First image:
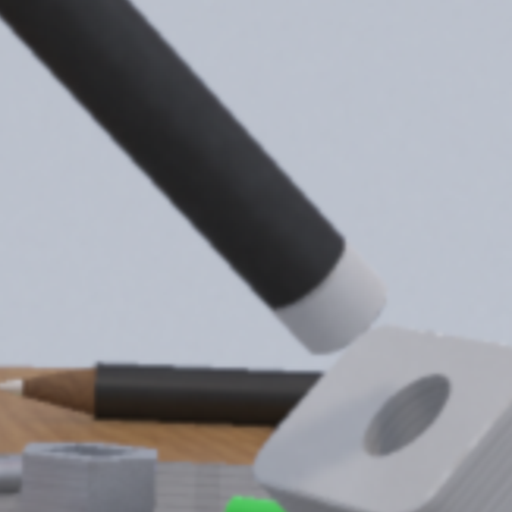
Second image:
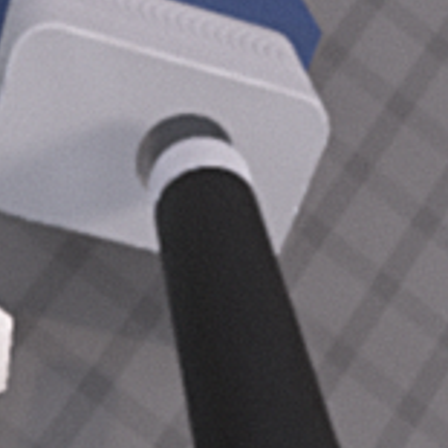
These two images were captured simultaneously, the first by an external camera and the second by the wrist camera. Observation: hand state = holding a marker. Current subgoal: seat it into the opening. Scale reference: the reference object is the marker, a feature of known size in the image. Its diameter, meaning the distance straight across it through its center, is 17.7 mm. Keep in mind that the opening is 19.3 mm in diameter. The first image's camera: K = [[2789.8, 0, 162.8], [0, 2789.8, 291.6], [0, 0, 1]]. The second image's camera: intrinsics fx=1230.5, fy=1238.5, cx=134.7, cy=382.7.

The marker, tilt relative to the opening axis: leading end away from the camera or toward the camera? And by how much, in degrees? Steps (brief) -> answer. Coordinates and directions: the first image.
Leading end at (350, 321)
50 mm back along its center line: (161, 114)
If it were straight, that would be at (161, 114)
The difference has a component of 0.6 px away from the camera
At about 1.84 px/mm, that's 0.6 / 1.84 = 0.3 mm
Its rear end leans asin(0.3 / 50) = 0° that way
Final answer: 0°
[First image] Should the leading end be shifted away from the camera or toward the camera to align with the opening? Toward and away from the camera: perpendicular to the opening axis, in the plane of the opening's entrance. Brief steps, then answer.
The first image: leading end at (350, 321), opening at (406, 415)
The second image: leading end at (198, 182), opening at (185, 161)
Let g be the gap along the axis, d the offset away from the first image's camera, and s the offset to the right in the first image
s ≈ 3.8 mm
In the first image it looks 18.2 mm out along the axis: 0.9 g + 0.43 d = 18.2
In the second image it looks 4.2 mm out along the axis: 0.43 g - 0.68 d - 0.59 s = 4.2
Solving: g = 19.0 mm, d = 2.5 mm
Final answer: Toward
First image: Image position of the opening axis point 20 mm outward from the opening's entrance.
(334, 336)
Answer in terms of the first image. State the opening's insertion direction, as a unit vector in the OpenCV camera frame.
[0.64, 0.68, 0.35]
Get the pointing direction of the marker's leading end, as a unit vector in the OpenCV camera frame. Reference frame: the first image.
[0.65, 0.68, 0.34]
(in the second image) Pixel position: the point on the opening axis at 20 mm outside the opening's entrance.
(197, 208)
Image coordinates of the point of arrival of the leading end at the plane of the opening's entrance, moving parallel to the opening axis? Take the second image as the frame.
(186, 139)
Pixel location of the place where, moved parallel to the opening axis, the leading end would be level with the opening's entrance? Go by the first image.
(418, 396)
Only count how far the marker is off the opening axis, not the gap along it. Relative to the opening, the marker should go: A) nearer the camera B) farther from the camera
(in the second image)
B
